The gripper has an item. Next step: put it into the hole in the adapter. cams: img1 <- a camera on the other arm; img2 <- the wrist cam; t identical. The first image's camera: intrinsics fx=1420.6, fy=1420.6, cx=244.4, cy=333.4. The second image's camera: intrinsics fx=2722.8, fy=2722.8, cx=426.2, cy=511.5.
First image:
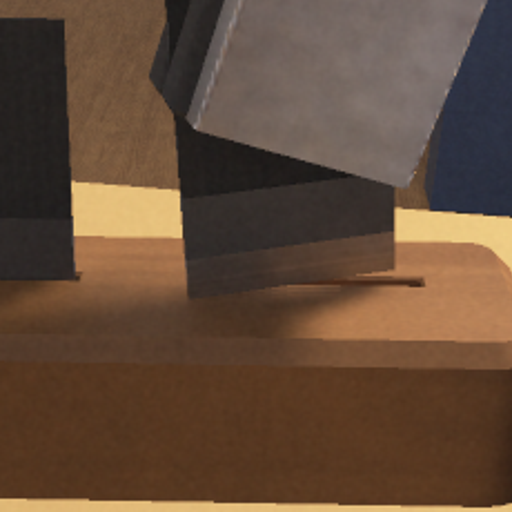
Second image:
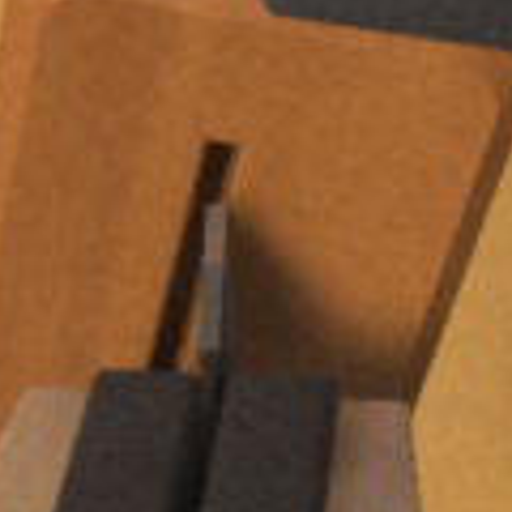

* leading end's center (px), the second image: [225, 331]

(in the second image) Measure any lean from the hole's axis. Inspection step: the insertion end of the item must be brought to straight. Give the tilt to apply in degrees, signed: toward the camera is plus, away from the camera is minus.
-4°
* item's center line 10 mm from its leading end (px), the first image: [288, 183]
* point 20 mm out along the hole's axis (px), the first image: [320, 77]
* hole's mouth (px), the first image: [313, 280]

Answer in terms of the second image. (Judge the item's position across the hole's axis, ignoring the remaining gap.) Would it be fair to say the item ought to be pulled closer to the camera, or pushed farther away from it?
pulled

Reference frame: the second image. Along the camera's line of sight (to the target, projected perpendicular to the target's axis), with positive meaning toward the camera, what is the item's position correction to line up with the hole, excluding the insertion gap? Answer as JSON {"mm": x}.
{"mm": 2}
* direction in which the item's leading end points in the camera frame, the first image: [0.05, 0.89, 0.45]
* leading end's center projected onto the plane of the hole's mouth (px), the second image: [226, 320]

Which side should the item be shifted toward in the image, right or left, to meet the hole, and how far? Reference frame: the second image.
Left, 2 mm

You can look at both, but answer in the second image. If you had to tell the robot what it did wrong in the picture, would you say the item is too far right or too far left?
I'd say it's too far right.
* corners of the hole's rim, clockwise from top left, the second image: [208, 142], [242, 149], [170, 413], [139, 408]
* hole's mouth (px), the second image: [188, 285]
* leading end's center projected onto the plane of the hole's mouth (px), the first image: [292, 290]
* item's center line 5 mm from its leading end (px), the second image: [221, 400]

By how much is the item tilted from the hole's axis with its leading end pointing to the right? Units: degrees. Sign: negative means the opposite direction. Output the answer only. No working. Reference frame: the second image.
-1
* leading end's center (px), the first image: [292, 282]

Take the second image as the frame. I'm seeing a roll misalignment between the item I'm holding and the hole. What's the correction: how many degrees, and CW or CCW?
14° CW

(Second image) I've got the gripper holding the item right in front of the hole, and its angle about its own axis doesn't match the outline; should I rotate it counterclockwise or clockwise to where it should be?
Rotate it 14° clockwise.
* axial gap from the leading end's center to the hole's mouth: 1 mm

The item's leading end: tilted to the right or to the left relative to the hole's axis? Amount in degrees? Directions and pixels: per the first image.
4° right

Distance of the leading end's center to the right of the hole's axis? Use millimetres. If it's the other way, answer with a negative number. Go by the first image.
-2
